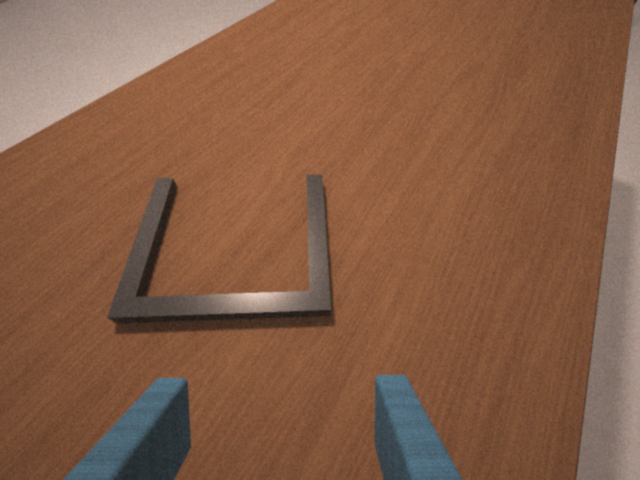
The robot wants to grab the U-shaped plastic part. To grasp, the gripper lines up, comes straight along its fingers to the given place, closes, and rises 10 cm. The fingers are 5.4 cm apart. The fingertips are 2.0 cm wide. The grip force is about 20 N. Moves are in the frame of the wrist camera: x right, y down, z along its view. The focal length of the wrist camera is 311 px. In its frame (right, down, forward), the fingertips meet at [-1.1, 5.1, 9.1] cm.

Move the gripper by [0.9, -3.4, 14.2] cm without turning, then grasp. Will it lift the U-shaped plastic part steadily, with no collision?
Yes

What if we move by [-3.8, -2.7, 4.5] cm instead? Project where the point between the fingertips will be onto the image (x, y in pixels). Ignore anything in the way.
[207, 294]
